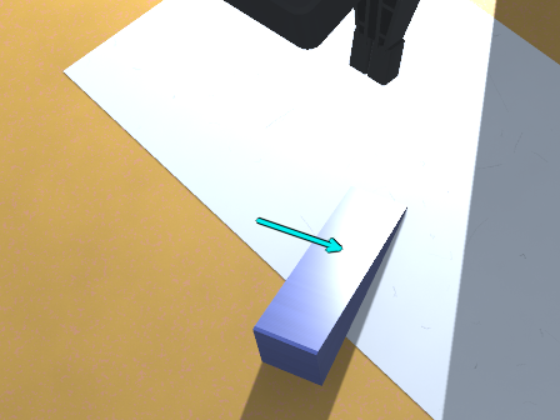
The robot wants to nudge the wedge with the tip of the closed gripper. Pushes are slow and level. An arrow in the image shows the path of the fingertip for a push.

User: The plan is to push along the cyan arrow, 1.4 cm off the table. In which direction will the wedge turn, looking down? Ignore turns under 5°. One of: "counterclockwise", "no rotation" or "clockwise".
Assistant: clockwise
